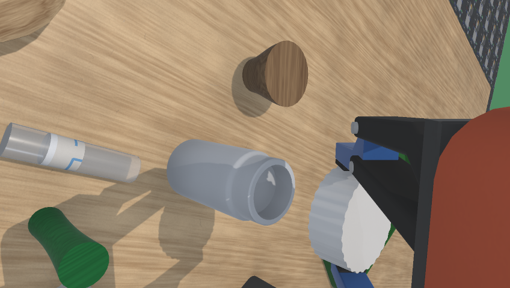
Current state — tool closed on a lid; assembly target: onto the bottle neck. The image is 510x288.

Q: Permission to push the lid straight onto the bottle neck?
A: Yes. It's lined up and straight, so push it straight on.

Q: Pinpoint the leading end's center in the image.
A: (337, 212)

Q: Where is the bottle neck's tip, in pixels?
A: (273, 192)

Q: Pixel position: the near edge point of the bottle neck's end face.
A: (251, 185)

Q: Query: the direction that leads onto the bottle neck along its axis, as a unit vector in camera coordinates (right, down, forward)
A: [-0.69, -0.12, 0.72]

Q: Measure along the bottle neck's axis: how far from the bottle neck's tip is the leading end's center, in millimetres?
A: 43 mm

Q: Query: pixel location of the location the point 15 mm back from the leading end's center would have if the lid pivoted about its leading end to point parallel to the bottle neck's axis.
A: (365, 220)

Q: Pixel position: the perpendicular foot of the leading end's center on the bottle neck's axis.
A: (338, 211)

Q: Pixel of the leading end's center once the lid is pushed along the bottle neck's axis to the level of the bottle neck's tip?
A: (273, 192)

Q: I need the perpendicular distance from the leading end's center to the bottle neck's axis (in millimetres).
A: 0 mm
